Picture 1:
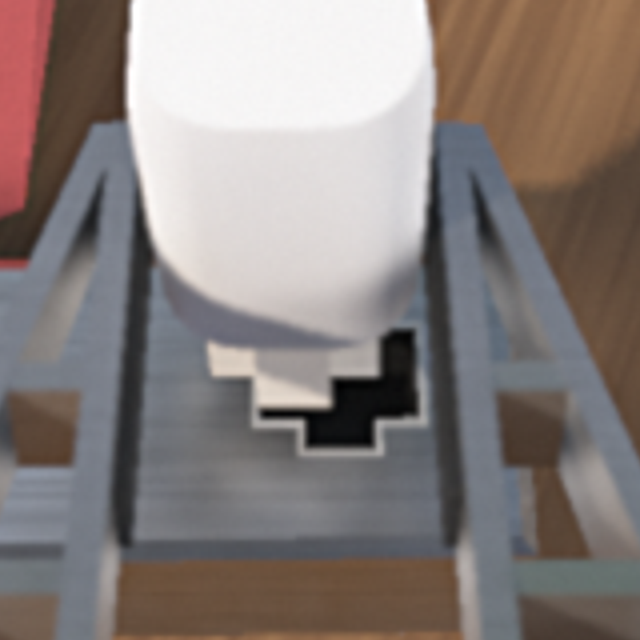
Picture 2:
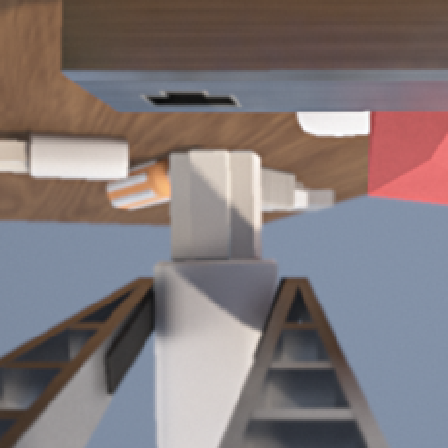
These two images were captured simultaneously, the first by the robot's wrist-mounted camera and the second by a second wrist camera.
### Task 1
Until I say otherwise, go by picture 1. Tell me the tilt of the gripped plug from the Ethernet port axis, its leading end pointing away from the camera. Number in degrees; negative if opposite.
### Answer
-2
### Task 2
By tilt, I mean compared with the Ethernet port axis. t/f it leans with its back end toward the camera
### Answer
false
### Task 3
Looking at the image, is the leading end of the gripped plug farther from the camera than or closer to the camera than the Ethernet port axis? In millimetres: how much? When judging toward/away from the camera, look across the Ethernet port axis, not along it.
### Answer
0 mm
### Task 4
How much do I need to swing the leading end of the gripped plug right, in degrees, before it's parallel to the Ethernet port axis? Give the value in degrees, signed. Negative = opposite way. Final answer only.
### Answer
-1
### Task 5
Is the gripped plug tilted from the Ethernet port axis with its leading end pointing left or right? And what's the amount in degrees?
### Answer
right, 1 deg
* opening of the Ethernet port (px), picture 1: (338, 374)
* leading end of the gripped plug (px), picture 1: (294, 332)
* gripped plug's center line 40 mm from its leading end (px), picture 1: (280, 66)
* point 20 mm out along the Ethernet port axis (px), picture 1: (345, 280)
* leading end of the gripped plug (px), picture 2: (215, 154)
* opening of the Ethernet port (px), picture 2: (192, 100)
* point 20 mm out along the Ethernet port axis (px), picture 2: (190, 241)
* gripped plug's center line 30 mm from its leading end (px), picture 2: (219, 366)
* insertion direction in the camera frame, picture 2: [0.00, -1.00, 0.07]
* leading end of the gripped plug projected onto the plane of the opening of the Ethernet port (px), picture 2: (216, 101)
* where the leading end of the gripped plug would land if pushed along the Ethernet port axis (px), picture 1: (294, 365)
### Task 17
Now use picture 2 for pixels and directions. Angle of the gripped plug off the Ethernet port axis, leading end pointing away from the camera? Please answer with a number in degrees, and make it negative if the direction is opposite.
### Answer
-2
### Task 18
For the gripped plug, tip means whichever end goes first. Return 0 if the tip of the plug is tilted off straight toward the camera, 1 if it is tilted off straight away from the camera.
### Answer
0
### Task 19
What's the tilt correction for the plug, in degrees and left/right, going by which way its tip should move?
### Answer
2° right
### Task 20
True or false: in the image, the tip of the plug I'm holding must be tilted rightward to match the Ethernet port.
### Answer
True
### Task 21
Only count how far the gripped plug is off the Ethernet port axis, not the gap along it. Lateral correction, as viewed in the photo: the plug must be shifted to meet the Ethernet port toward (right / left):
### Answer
Left
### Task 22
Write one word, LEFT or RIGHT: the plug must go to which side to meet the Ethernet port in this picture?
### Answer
LEFT
